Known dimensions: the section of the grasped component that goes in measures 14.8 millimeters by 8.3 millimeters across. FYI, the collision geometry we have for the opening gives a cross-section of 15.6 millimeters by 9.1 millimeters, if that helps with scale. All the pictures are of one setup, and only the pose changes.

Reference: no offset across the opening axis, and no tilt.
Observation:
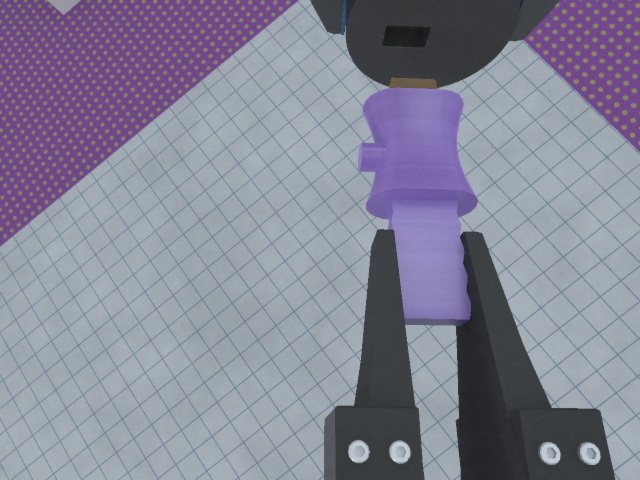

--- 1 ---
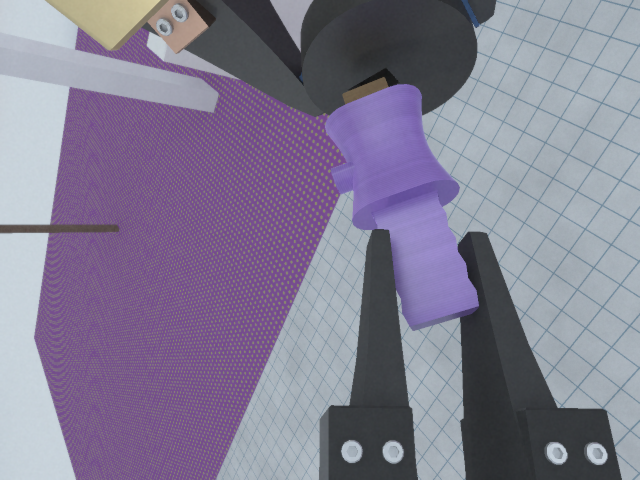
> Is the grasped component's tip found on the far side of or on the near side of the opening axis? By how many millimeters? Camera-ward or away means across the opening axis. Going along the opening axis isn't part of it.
near side, 6.1 mm
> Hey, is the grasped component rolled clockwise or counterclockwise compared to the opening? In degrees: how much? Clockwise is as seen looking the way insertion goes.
clockwise, 21°
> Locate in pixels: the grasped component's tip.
(365, 92)
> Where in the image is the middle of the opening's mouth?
(373, 86)
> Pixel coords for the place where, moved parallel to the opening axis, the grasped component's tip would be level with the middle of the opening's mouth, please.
(363, 75)
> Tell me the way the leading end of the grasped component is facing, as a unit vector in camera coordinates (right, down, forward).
[-0.22, -0.88, 0.42]

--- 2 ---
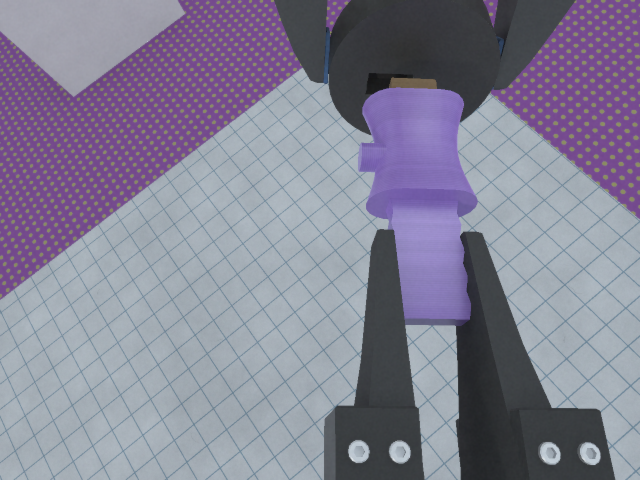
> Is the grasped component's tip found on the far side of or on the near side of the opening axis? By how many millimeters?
near side, 4.0 mm
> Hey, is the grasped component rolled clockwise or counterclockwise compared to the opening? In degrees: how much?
0°
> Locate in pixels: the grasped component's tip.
(410, 86)
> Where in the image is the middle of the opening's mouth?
(389, 85)
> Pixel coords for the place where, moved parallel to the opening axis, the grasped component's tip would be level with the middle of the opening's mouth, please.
(408, 71)
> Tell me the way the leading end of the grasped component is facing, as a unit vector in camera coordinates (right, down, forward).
[0.01, -0.91, 0.40]

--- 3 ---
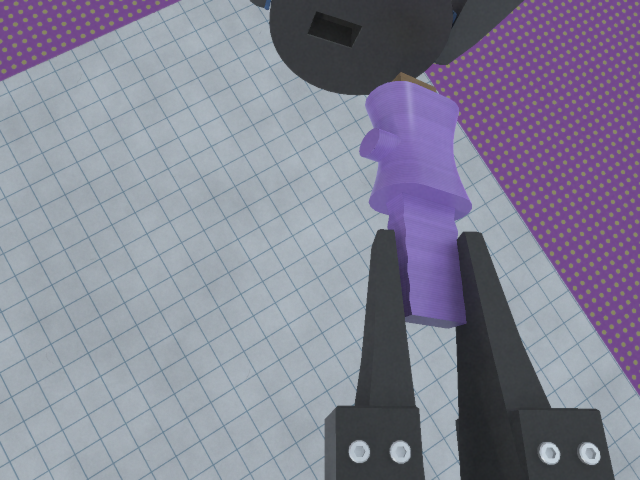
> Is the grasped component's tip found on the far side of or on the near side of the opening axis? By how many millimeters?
far side, 13.8 mm
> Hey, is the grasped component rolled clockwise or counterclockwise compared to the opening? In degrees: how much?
clockwise, 10°
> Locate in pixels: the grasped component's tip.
(410, 86)
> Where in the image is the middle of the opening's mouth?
(334, 30)
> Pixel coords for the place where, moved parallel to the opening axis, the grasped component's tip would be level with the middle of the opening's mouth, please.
(409, 60)
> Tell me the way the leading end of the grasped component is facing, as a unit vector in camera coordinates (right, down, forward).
[0.01, -0.91, 0.40]

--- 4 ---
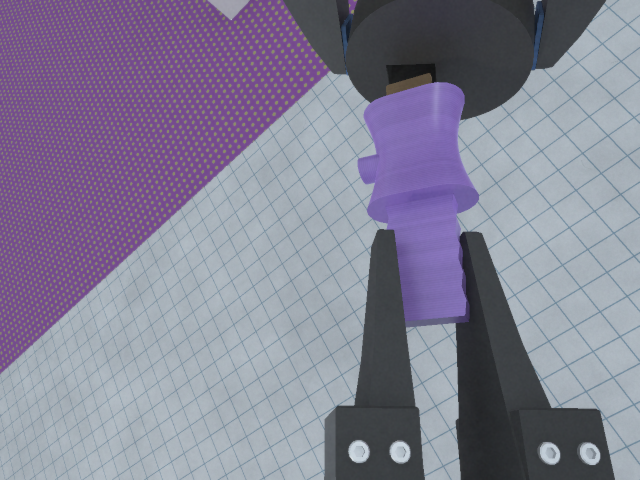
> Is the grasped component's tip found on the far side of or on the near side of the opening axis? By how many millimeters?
far side, 1.6 mm
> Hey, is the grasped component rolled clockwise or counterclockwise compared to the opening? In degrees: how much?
counterclockwise, 11°
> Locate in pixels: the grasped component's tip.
(410, 86)
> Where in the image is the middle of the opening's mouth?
(411, 74)
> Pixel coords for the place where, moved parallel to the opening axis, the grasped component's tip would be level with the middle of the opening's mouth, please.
(412, 78)
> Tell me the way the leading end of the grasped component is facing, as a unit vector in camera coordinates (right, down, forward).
[0.01, -0.91, 0.40]

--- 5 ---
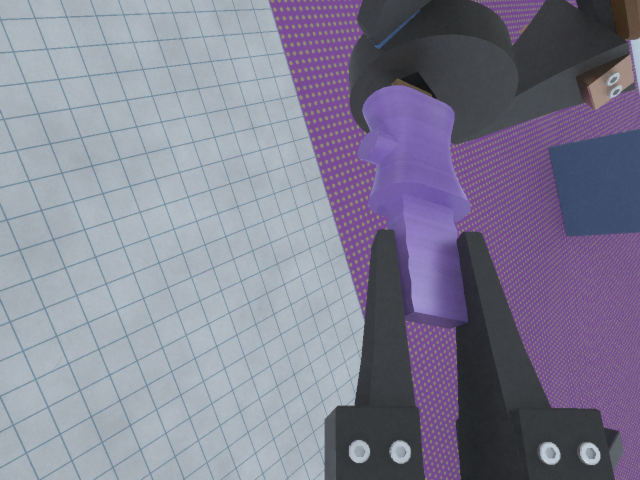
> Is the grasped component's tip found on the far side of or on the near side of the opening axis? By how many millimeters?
near side, 4.5 mm
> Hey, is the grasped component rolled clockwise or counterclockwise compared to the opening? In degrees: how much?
counterclockwise, 25°
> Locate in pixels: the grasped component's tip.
(406, 93)
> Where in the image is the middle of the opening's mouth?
(415, 90)
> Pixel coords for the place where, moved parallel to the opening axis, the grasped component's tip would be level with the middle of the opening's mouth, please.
(405, 83)
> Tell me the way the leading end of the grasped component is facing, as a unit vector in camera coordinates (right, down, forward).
[0.00, -0.89, 0.45]

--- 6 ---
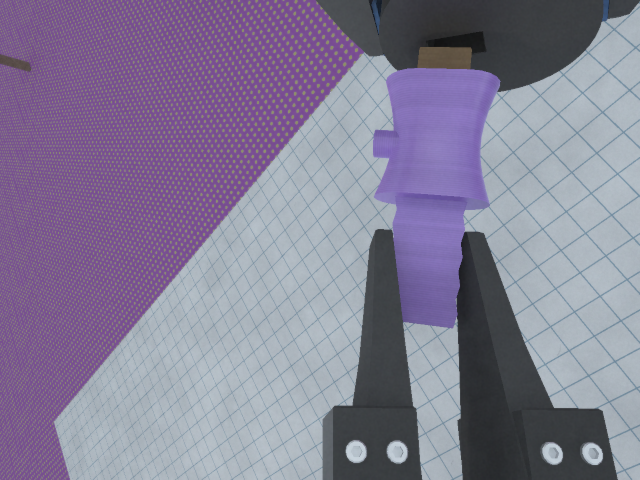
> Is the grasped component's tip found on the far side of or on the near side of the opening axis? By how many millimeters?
far side, 1.3 mm
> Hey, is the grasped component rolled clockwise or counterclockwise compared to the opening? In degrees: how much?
clockwise, 15°
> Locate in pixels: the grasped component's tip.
(444, 54)
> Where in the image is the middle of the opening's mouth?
(456, 46)
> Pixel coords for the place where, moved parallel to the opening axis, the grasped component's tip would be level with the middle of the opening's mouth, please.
(444, 49)
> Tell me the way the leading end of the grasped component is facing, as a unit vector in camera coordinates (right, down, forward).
[0.12, -0.99, 0.09]

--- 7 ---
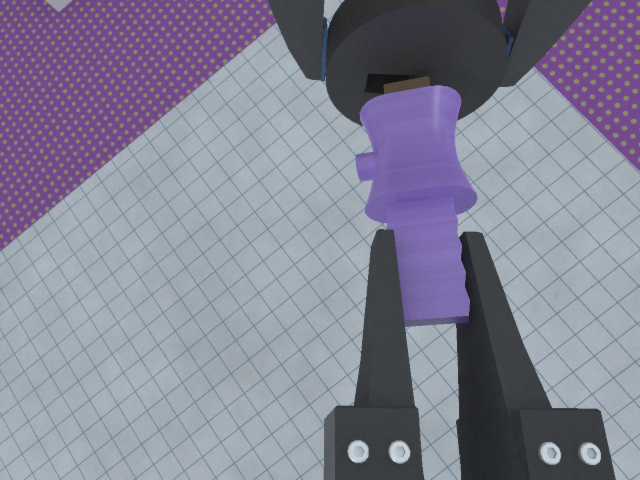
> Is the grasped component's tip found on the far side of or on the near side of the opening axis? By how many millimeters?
far side, 1.7 mm
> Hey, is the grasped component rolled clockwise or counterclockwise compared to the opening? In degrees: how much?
counterclockwise, 17°
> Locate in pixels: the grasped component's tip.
(407, 88)
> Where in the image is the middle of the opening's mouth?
(389, 84)
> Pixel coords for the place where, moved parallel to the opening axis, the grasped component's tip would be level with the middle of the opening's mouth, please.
(406, 86)
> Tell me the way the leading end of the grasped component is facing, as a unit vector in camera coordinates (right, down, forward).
[-0.01, -0.91, 0.42]
